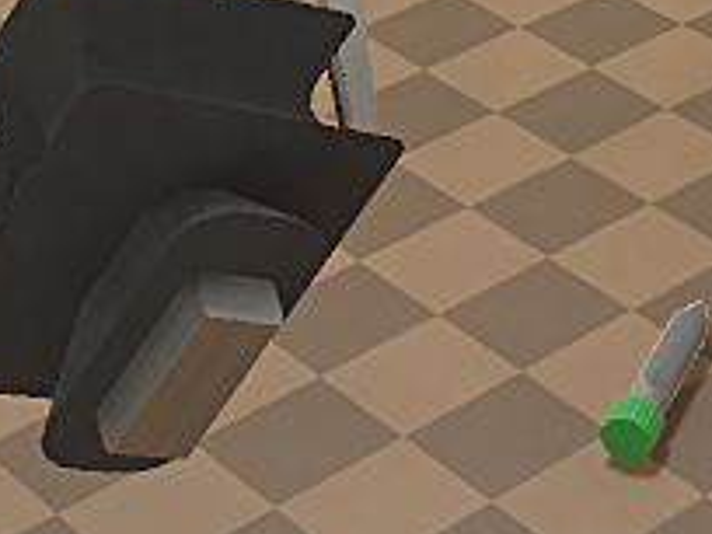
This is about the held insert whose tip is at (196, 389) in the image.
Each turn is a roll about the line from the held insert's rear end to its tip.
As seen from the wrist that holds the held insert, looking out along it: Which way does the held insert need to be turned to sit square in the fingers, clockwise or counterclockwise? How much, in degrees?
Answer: Clockwise, 32°
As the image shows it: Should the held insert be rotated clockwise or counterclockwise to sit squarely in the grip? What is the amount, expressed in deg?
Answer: Counterclockwise, 32°
